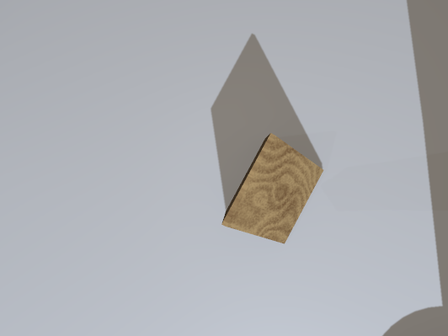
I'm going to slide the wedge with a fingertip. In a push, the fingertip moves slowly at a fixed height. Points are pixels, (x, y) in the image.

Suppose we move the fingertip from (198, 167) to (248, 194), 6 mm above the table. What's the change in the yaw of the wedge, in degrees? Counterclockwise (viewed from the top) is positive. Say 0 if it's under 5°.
15
